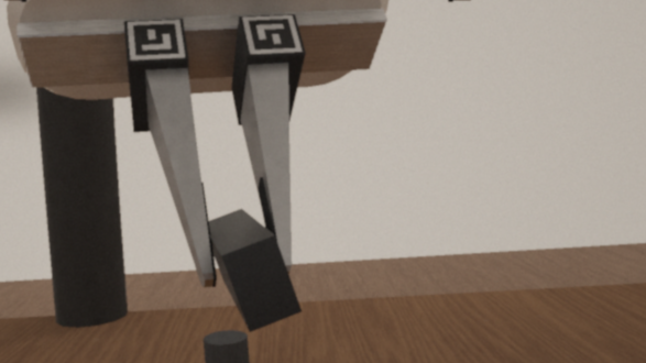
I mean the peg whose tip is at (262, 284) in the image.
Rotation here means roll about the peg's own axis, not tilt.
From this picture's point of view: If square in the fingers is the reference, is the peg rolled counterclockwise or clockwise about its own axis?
counterclockwise
